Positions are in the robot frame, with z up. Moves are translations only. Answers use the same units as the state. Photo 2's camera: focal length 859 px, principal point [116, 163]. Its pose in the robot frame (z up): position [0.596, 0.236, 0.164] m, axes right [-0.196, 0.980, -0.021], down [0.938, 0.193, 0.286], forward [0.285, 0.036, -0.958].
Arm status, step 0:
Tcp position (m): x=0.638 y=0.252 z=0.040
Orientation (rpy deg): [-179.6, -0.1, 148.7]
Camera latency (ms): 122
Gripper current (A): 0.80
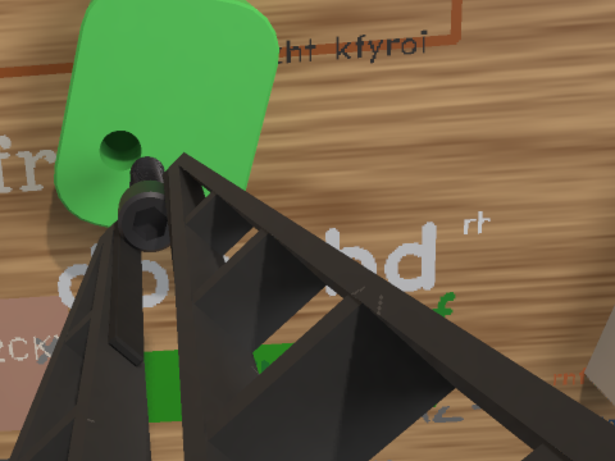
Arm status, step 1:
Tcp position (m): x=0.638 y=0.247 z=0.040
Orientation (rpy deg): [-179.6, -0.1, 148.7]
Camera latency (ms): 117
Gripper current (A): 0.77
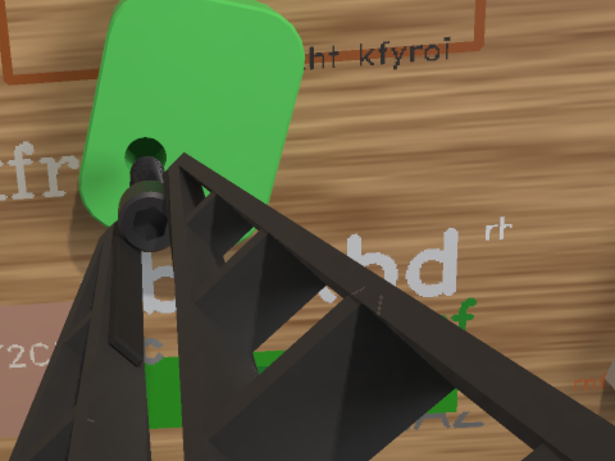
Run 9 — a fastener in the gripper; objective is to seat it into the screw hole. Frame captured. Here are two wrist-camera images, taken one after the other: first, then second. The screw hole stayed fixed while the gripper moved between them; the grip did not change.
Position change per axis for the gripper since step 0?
x=0.000 y=-0.005 z=0.000
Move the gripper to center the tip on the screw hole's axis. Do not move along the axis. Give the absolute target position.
x=0.638 y=0.247 z=0.040
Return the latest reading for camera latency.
117 ms
